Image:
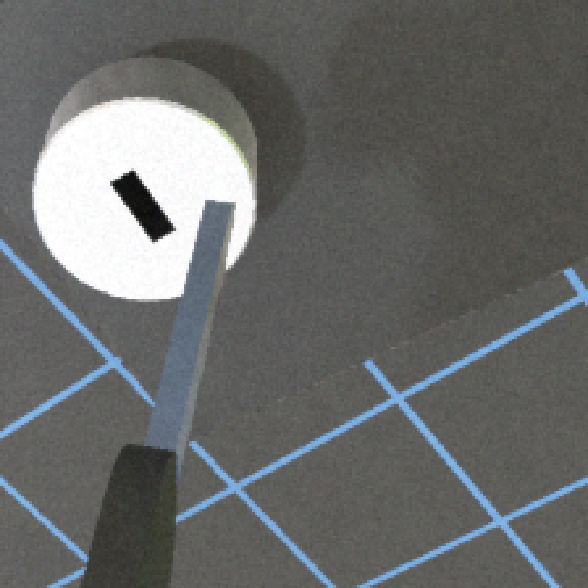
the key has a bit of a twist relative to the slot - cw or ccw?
cw
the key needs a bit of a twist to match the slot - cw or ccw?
ccw
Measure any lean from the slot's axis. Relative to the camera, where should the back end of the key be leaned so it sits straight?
Toward the camera
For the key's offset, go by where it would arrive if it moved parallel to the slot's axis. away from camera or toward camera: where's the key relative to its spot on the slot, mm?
toward camera, 7.5 mm
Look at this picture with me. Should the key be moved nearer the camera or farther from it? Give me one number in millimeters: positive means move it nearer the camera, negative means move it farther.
-7.5 mm
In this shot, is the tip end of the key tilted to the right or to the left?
It's tilted to the right.
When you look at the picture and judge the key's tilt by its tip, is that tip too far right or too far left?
The tip is too far right.
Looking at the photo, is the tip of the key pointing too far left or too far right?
It's pointing too far right.
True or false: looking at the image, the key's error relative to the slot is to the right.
True
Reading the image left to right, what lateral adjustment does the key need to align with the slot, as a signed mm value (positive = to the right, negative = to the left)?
-8.0 mm
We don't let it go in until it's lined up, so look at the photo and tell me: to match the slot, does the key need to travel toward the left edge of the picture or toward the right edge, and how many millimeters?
Toward the left edge, 8.0 mm
